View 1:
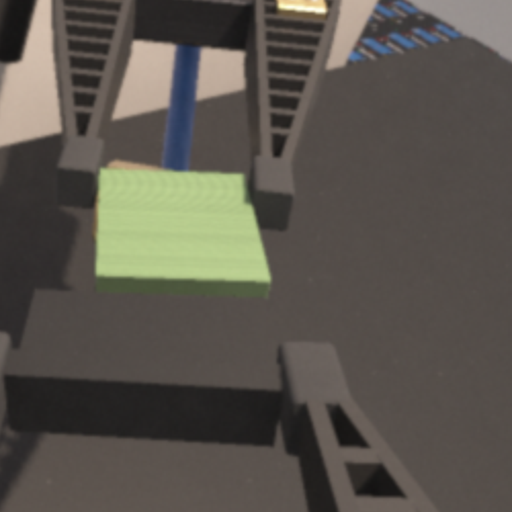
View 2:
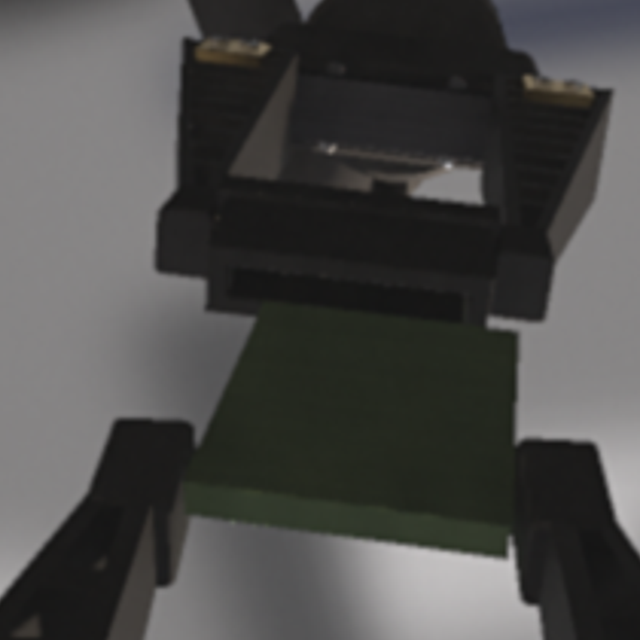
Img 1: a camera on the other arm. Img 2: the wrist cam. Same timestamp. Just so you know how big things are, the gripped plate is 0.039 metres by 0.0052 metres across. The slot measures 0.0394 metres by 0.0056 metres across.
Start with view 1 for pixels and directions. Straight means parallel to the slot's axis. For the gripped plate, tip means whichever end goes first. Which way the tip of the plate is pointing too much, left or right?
It points too much to the right.
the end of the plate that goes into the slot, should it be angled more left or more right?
left
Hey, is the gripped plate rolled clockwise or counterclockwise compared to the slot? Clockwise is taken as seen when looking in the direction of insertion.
counterclockwise
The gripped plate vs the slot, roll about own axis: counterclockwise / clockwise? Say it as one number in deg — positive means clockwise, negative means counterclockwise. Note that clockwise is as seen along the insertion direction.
-3
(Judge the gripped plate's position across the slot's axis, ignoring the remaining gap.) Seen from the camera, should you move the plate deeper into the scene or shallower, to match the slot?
Shallower
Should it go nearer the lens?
Yes
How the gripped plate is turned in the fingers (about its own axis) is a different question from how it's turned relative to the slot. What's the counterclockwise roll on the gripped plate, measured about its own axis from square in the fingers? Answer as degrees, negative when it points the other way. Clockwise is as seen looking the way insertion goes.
0
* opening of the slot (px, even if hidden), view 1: [148, 316]
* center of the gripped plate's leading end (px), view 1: [183, 286]
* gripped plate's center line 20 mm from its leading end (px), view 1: [177, 230]
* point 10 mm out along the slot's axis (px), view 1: [150, 283]
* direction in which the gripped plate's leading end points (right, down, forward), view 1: [0.03, 0.55, -0.84]
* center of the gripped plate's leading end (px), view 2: [389, 329]
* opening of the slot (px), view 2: [347, 296]
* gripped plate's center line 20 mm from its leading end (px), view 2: [370, 407]
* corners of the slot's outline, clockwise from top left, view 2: [228, 267], [470, 295], [465, 325], [226, 296]
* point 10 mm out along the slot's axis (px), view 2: [342, 329]
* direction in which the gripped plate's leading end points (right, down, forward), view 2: [0.15, -0.41, 0.90]
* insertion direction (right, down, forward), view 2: [0.06, -0.42, 0.91]
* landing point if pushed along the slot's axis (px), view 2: [392, 288]
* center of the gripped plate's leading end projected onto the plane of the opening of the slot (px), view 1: [182, 326]
